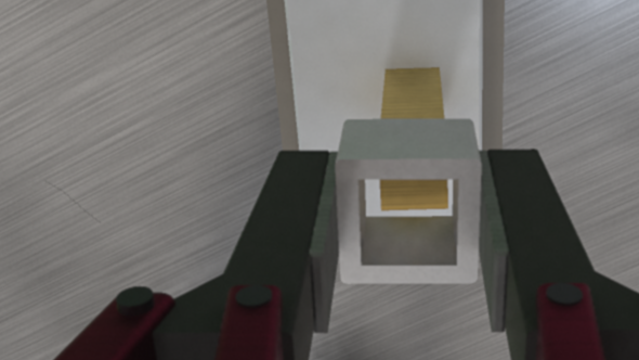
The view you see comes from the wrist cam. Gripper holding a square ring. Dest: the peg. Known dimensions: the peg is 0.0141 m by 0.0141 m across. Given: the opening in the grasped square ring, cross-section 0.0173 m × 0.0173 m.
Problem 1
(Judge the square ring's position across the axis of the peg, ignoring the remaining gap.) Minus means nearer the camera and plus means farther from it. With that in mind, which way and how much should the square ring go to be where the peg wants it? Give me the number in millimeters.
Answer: +3.6 mm
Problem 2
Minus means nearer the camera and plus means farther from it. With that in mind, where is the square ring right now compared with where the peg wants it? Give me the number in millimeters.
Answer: -3.6 mm
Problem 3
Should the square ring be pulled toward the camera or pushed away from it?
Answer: pushed
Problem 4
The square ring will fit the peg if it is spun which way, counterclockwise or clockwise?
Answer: counterclockwise
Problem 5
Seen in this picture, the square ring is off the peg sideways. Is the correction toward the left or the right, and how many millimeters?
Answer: Toward the right, 0.9 mm
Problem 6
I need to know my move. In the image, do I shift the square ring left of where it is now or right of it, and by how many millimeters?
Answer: Right of it, 0.9 mm
